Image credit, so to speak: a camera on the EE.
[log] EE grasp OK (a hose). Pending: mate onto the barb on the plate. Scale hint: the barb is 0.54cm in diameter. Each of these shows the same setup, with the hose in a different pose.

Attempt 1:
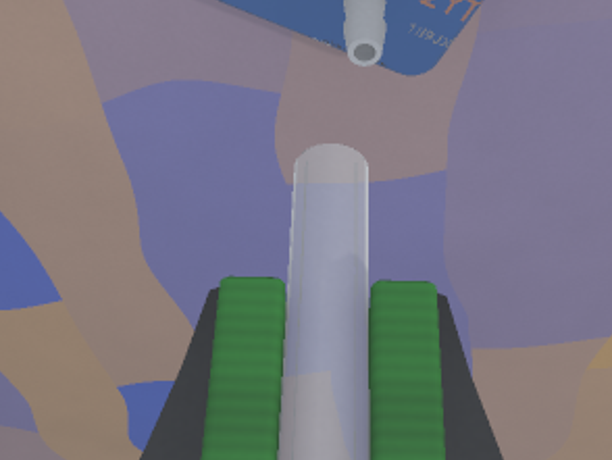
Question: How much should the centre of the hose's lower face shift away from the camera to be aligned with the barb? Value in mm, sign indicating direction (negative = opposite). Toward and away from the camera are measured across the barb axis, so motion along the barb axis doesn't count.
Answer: -0.5

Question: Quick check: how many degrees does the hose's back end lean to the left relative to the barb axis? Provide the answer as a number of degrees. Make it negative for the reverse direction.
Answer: 0
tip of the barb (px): (364, 52)
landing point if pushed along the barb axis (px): (334, 55)
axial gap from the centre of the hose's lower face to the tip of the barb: 18.4 mm

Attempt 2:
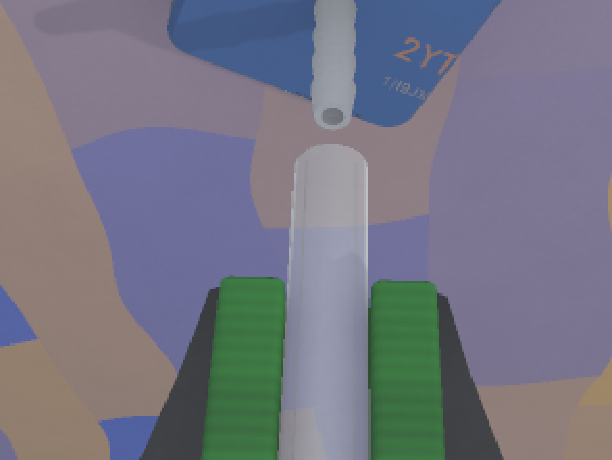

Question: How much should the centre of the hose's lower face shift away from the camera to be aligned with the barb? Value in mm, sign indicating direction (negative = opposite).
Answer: 0.0

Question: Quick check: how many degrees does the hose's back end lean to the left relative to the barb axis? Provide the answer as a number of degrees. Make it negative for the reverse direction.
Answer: 0
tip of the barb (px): (332, 116)
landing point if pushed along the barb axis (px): (332, 116)
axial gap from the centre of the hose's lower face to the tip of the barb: 8.0 mm

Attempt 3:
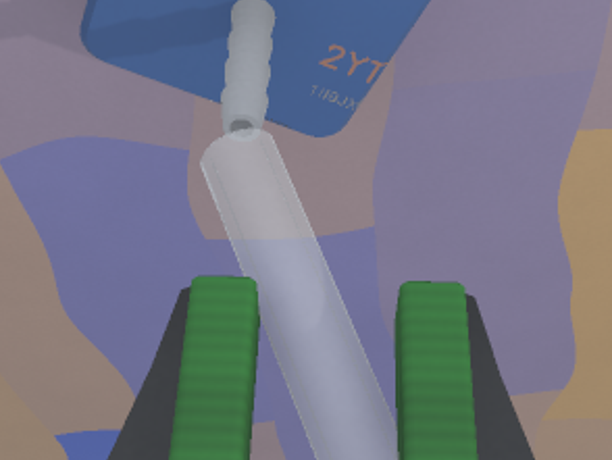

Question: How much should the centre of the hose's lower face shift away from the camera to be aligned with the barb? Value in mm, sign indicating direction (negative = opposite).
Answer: 1.1

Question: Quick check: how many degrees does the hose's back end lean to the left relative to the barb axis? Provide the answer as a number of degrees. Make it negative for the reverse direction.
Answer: -25
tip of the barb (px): (241, 128)
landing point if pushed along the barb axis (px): (239, 120)
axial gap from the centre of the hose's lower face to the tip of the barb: 4.5 mm

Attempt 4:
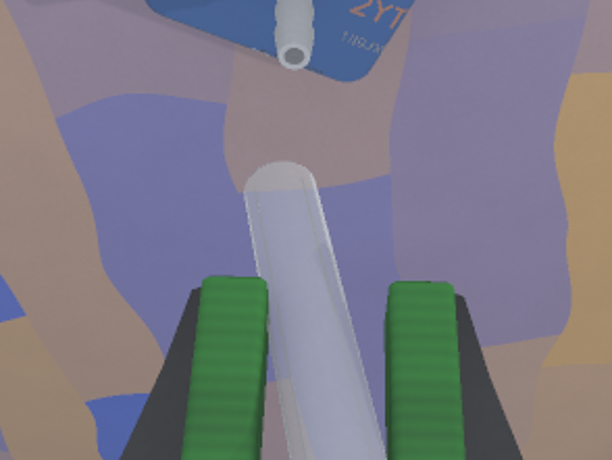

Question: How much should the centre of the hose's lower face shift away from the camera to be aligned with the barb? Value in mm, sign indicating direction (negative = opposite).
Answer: 0.9

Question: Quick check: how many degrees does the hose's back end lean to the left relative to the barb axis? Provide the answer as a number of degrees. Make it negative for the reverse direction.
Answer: -9
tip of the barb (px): (294, 56)
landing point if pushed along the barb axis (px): (281, 50)
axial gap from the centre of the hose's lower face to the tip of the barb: 24.2 mm

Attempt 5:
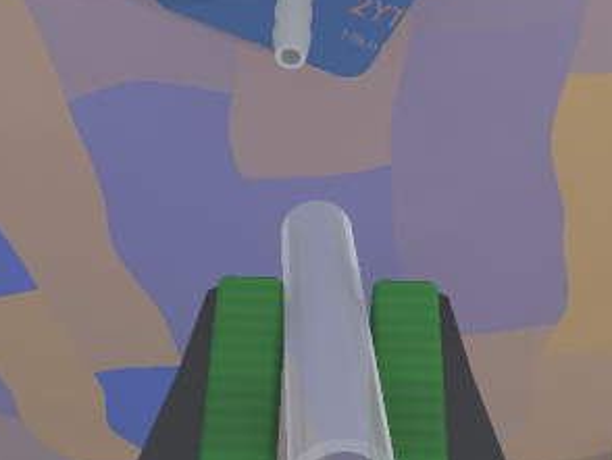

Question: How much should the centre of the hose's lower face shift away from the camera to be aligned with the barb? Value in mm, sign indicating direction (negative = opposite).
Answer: -0.1

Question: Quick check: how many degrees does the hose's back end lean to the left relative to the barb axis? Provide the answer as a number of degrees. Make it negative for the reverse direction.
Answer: -3
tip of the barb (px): (290, 56)
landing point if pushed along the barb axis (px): (322, 59)
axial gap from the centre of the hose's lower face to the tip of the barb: 29.9 mm

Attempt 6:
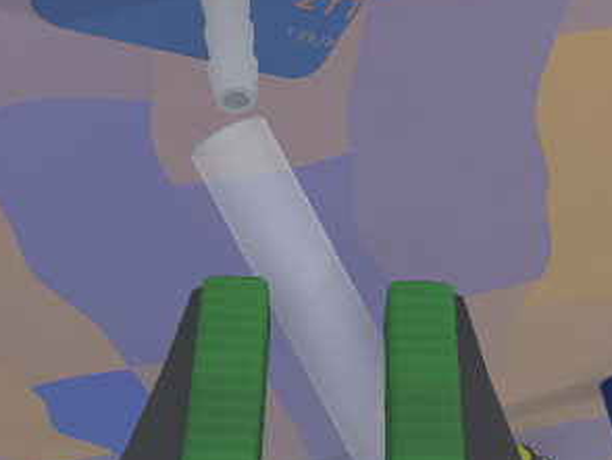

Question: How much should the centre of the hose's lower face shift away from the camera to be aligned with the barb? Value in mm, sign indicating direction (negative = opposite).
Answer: 0.4

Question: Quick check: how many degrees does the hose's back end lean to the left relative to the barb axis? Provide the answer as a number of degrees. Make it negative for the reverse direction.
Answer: -22
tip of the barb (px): (236, 100)
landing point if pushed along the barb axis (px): (223, 99)
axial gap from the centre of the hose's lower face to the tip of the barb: 4.7 mm

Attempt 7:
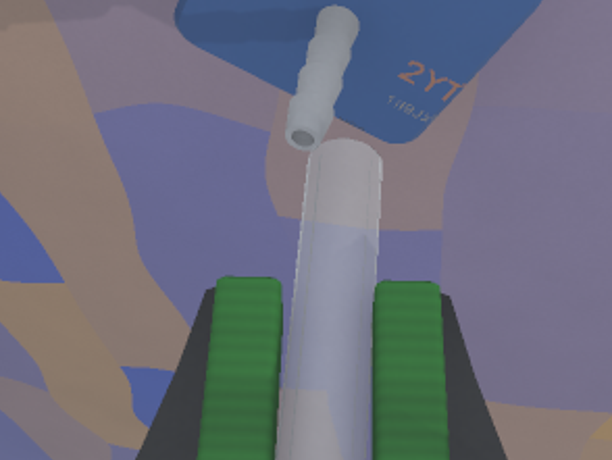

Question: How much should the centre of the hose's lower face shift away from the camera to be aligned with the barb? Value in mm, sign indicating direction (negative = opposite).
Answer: 2.1

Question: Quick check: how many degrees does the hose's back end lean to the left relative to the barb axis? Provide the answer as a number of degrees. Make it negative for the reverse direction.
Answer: -8
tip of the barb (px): (302, 138)
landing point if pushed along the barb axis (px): (351, 140)
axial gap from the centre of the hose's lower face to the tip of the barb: 3.2 mm

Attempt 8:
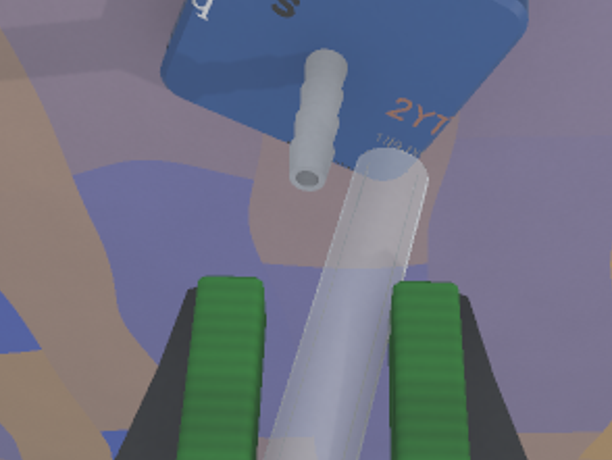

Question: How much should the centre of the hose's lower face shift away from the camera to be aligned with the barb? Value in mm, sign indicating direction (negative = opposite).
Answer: 3.6

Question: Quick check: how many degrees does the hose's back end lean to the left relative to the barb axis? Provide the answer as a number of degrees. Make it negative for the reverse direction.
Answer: 7
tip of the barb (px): (307, 178)
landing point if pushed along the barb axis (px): (392, 168)
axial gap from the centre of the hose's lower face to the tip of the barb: 0.6 mm
